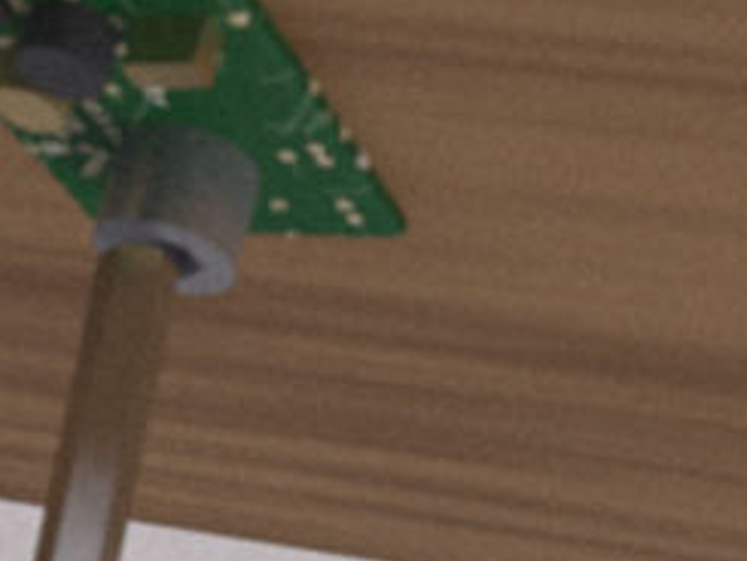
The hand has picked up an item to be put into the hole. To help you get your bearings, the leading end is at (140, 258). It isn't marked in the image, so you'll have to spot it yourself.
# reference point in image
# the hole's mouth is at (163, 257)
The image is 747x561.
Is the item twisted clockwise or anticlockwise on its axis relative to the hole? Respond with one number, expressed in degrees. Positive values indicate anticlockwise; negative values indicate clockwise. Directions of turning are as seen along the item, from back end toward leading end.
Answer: -3
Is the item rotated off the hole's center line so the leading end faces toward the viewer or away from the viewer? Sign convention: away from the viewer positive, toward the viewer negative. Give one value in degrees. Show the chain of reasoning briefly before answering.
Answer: If it were straight, the item would be seen about 66° from end-on
It's seen about 63° from end-on
Its back end leans 66 - 63 = 3° toward the viewer, so its leading end points away from the viewer
Answer: 3
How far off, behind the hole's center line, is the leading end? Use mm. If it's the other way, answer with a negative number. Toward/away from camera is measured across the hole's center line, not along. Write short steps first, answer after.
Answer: Leading end at (140, 258), hole at (163, 257)
Gap along the axis ≈ 3.1 mm
Pushed straight in, it lands at (150, 224)
Its miss has a component of 26.7 px toward the viewer
Scale that way ≈ 5.1 px/mm
Offset = 26.7 / 5.1 = 5.2 mm
Answer: -5.2
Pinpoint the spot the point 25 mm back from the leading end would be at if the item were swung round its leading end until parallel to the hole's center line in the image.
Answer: (58, 537)
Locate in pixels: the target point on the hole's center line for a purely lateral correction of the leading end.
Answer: (153, 290)
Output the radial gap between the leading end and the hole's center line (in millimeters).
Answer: 5.5 mm
